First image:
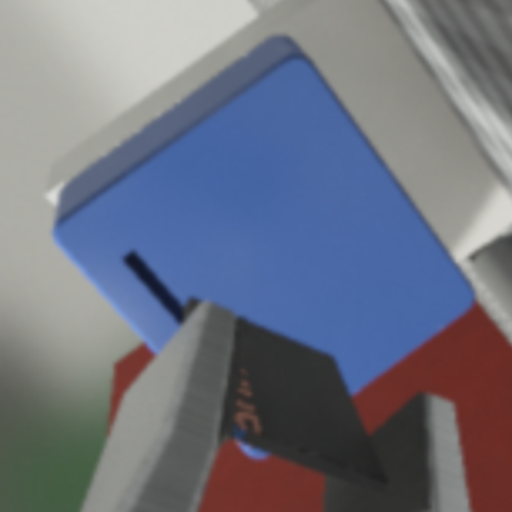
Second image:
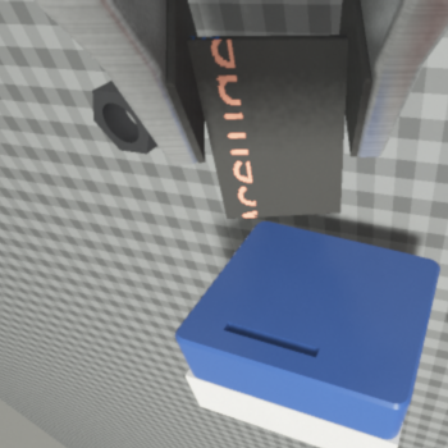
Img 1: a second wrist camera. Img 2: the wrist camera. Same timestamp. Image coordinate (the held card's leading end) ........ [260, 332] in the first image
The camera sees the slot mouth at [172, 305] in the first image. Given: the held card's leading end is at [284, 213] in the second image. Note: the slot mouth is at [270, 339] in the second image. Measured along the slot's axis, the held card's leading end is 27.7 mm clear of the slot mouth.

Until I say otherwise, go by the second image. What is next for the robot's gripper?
Twist the held card 25 degrees clockwise, as seen from its back end. Move the held card 6.5 mm to the left and 12.0 mm nearer to the camera. Then slide it straight in.
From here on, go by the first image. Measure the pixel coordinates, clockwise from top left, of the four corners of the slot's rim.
[120, 258], [133, 249], [222, 349], [209, 359]
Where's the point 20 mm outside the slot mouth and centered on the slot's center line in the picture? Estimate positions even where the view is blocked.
[180, 362]
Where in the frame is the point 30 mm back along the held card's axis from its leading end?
[295, 447]
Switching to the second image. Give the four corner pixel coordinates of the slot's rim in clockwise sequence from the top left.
[228, 322], [319, 348], [316, 357], [223, 330]
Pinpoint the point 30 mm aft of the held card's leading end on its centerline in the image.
[270, 52]
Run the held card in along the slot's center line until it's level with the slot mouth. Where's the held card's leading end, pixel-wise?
[291, 300]
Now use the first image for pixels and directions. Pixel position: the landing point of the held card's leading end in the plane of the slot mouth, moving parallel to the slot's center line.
[237, 258]
